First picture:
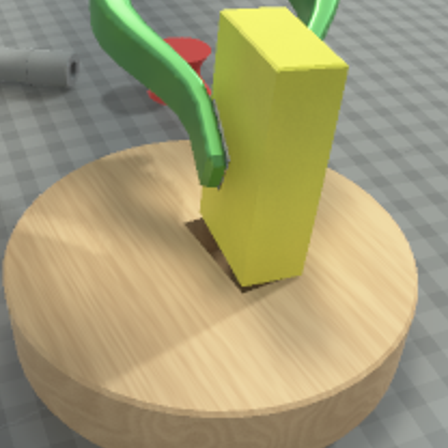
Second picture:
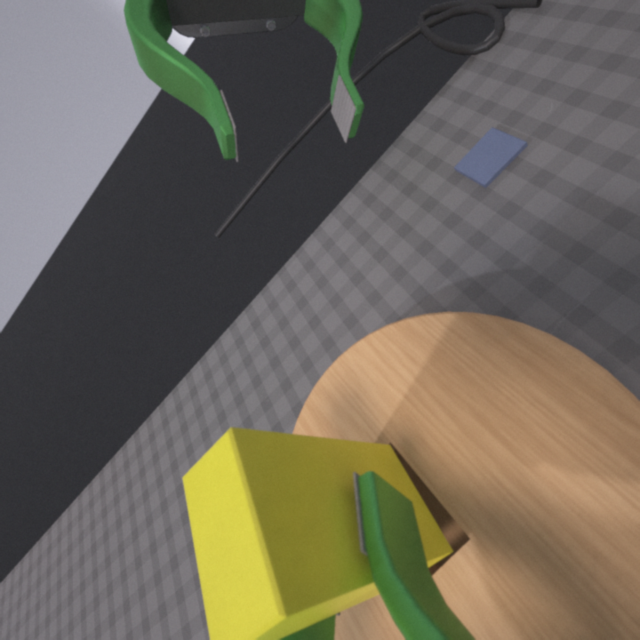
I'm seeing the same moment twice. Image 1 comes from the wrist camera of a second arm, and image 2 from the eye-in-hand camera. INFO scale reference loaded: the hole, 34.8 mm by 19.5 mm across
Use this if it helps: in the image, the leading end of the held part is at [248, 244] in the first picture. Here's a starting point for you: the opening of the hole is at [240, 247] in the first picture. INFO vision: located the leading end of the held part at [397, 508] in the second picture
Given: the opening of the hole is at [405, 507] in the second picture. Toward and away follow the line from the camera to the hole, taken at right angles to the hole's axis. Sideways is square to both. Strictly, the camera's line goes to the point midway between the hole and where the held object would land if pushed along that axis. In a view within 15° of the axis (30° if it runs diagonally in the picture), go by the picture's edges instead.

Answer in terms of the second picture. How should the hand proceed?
Tilt the held part's rear end 3.1° closer to the camera, pivoting on its tip. Twist it 8.3° counterclockwise, as seen from its rear end. Shift the held part 2 mm closer to the camera. Then slide it straight in.
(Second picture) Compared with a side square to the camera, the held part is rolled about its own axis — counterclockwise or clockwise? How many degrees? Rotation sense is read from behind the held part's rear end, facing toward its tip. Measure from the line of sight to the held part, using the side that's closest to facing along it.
counterclockwise, 22.3°
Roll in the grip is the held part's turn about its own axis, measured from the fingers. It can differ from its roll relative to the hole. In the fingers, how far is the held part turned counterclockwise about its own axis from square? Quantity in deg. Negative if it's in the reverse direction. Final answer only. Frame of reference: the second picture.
6.9
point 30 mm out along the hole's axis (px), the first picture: [247, 161]
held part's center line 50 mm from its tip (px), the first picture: [272, 94]
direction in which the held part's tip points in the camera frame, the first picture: [-0.06, 0.67, 0.74]
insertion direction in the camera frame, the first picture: [-0.01, 0.69, 0.73]
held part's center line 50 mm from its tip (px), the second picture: [286, 524]
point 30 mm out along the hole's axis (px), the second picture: [356, 516]
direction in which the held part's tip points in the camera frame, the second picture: [0.64, 0.30, 0.71]
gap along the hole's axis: 1 mm
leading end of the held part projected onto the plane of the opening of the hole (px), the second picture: [399, 508]
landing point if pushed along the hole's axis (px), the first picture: [248, 246]
